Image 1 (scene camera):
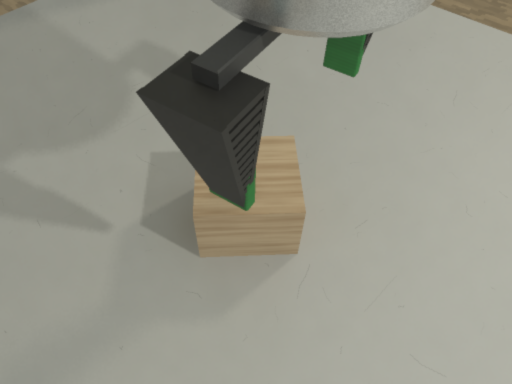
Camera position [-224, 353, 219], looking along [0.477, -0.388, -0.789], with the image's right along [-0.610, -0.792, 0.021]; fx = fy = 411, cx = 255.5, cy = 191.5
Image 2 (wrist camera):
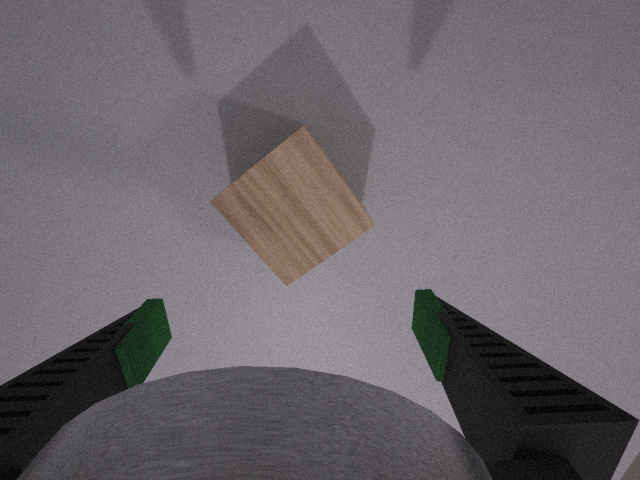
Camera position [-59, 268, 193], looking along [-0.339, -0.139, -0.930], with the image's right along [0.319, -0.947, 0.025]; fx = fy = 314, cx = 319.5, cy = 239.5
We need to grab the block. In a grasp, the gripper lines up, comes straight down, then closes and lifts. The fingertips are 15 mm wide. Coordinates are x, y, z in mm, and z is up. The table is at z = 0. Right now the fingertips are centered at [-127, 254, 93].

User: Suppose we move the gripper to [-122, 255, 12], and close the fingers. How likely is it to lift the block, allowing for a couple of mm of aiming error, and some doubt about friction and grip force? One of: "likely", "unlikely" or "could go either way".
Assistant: could go either way
